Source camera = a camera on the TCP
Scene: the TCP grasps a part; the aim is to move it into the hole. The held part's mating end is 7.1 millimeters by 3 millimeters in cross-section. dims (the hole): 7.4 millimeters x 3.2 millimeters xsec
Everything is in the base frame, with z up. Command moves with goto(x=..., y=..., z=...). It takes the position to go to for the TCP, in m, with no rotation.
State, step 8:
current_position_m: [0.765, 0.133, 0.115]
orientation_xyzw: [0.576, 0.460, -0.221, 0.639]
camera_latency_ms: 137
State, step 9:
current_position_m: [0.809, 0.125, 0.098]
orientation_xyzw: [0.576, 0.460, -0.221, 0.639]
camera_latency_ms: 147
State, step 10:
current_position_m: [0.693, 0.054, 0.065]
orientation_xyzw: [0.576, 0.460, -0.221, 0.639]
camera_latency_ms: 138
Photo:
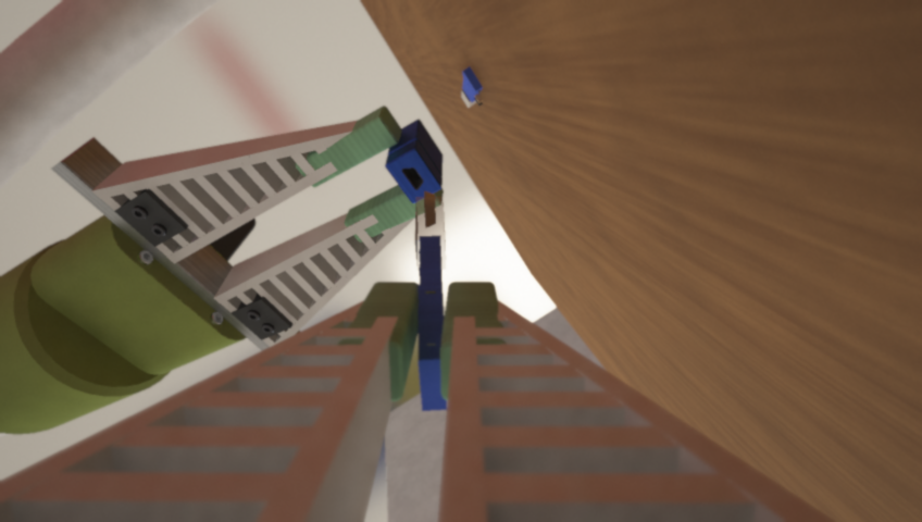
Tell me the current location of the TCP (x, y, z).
[0.693, 0.054, 0.065]

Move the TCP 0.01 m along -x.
goto(x=0.683, y=0.054, z=0.065)
